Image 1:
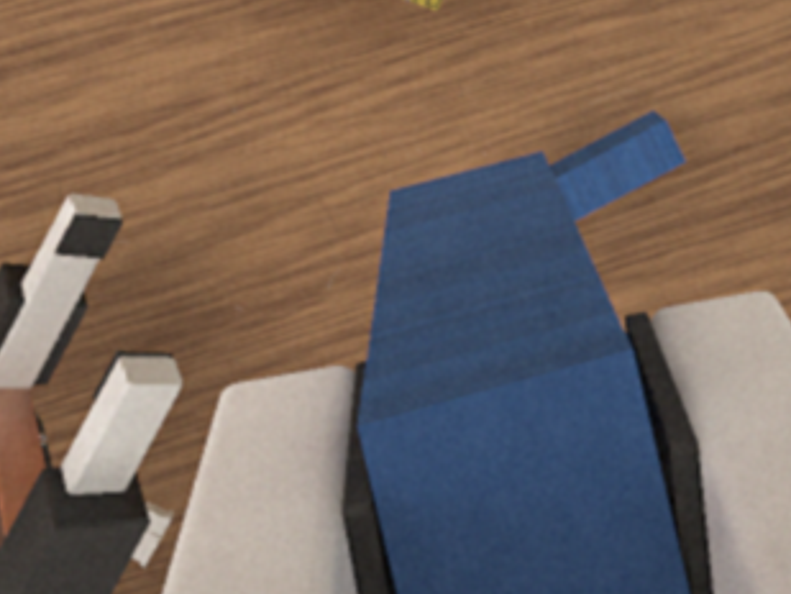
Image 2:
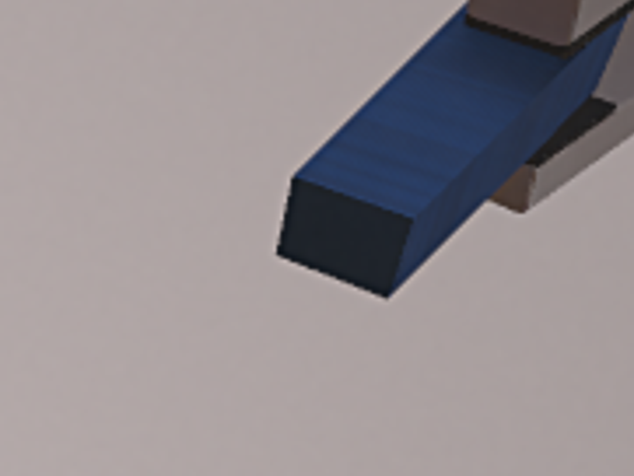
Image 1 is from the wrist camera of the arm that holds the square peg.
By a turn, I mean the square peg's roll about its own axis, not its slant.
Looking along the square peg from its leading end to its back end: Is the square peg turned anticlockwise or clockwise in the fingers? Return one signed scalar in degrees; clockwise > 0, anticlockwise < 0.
5

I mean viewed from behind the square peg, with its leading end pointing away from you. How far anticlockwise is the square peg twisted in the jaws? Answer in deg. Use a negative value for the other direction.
5
